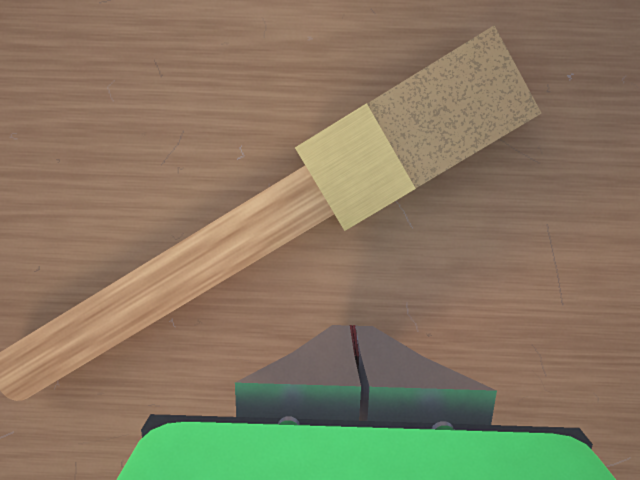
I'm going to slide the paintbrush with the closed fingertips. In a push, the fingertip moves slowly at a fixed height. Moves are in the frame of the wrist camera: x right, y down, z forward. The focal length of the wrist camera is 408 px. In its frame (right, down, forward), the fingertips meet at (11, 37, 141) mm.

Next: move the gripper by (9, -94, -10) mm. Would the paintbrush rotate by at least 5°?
Yes

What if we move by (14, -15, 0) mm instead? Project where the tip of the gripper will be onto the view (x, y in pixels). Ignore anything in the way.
(391, 304)

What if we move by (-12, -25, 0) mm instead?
(317, 276)

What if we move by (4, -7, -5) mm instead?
(365, 329)
